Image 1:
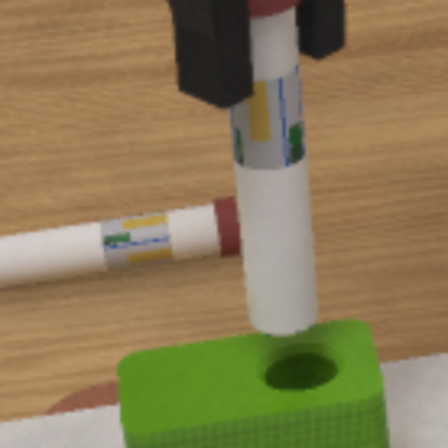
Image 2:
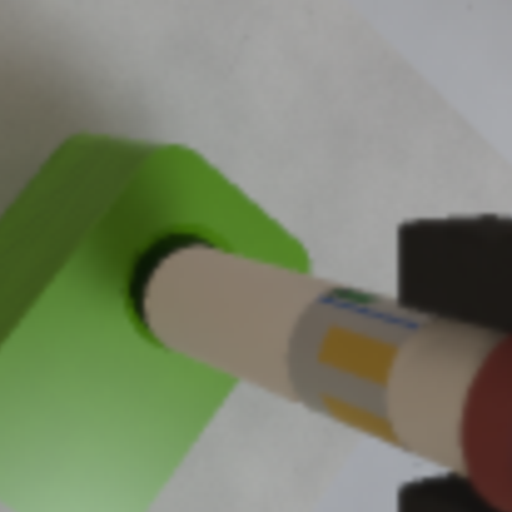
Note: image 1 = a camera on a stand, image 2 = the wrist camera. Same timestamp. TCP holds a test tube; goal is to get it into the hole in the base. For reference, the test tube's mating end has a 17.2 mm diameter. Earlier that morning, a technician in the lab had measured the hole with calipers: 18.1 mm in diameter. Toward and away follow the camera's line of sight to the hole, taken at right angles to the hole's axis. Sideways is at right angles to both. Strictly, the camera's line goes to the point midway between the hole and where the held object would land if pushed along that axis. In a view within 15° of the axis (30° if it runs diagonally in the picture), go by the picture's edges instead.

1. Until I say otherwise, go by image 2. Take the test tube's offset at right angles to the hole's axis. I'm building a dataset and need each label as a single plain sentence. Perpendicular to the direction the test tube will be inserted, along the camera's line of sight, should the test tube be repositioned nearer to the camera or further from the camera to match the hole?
It should be repositioned further from the camera.

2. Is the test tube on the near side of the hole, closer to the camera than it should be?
Yes

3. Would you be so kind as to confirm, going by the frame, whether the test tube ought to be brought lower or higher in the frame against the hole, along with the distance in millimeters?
Higher, 1.4 mm

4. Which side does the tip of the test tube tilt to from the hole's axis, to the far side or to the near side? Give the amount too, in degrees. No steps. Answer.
near side, 4°

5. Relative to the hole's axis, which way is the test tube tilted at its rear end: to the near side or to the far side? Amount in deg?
far side, 4°
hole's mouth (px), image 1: (299, 366)
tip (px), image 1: (284, 318)
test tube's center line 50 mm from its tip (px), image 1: (268, 139)
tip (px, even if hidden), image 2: (191, 298)
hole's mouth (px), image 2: (184, 286)
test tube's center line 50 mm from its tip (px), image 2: (356, 356)
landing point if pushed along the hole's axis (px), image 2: (164, 287)
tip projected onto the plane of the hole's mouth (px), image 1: (289, 362)

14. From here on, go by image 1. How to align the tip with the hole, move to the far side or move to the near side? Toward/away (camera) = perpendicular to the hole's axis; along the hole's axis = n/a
near side

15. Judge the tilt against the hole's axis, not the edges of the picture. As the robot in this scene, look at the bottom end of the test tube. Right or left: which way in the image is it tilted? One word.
left
